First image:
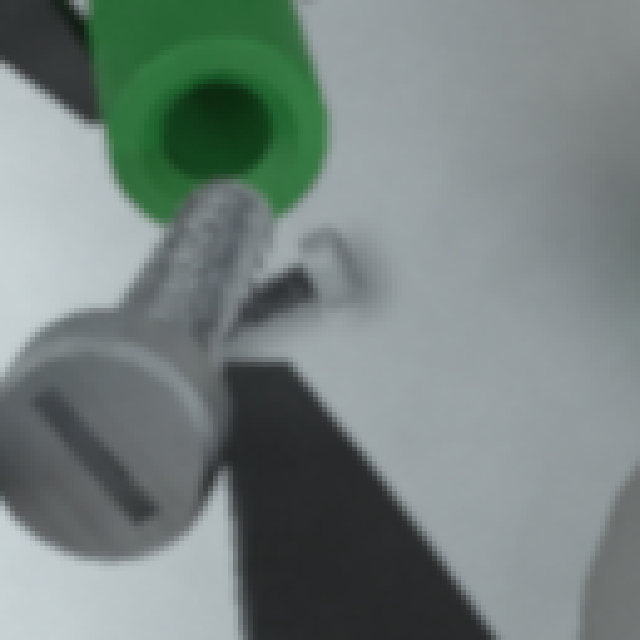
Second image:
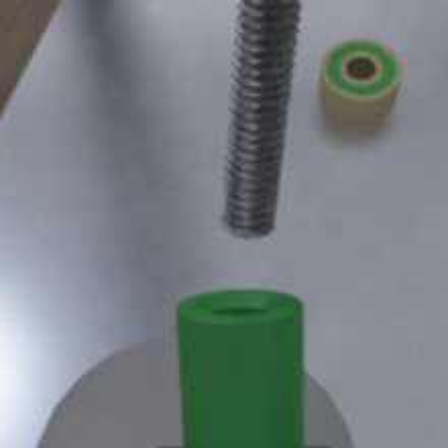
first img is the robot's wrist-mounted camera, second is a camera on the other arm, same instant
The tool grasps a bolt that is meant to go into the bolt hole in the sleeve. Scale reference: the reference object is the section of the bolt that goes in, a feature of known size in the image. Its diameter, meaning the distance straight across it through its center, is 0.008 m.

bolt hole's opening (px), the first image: x=219, y=142
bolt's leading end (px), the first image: x=227, y=226
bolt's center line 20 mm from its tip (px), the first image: x=179, y=308
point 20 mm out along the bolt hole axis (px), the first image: x=246, y=265
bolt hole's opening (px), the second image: x=239, y=303
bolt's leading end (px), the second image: x=247, y=226
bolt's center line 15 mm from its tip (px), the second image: x=257, y=123
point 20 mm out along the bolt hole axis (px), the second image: x=235, y=159
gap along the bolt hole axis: 10.8 mm
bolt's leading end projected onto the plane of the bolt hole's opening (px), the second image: x=249, y=301
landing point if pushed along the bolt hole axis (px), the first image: x=213, y=162
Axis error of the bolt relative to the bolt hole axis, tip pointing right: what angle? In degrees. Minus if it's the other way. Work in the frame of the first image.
13
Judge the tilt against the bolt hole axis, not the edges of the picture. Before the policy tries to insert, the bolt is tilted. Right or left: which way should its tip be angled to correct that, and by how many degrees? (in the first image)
Left, 13 degrees
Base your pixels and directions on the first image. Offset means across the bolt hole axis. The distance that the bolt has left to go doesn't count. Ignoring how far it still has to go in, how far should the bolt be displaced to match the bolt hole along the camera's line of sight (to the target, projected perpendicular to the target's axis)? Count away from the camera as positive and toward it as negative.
-1.7 mm
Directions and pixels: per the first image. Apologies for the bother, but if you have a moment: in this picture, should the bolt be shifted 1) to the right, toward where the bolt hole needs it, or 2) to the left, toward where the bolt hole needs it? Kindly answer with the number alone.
1
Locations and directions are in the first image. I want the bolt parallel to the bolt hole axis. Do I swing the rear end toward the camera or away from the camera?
away
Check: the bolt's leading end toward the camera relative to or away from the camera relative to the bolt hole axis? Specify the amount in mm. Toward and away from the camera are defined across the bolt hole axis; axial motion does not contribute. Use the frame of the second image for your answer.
1.2 mm away
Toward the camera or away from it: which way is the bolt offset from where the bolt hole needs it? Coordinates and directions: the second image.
Away
